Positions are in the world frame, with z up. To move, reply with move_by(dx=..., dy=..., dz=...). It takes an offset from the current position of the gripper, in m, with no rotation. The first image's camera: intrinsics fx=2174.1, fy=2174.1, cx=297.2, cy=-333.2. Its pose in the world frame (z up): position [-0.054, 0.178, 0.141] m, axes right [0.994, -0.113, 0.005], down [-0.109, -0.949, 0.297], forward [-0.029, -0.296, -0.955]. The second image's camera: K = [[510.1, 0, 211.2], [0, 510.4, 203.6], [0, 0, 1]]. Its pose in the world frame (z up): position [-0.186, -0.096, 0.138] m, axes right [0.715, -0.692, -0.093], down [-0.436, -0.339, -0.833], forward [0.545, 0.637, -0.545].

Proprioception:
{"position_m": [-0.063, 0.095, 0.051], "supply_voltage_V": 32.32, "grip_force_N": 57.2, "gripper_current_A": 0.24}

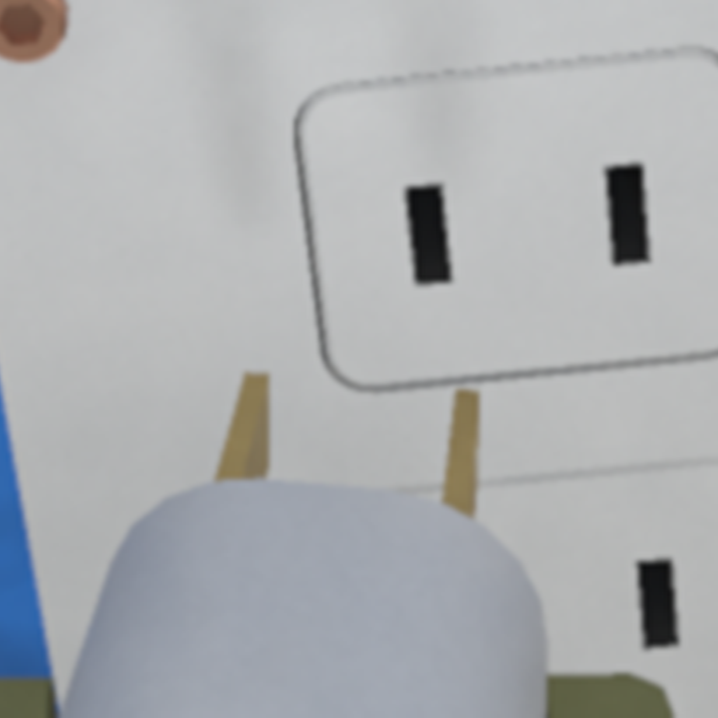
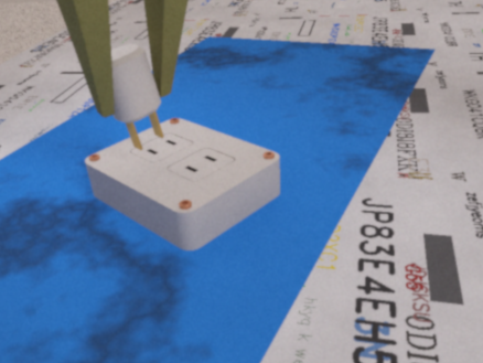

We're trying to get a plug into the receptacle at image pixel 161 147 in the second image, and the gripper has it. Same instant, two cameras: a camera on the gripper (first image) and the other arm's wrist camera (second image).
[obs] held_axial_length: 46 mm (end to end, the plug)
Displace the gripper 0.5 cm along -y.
move_by(dx=0.000, dy=-0.005, dz=0.000)
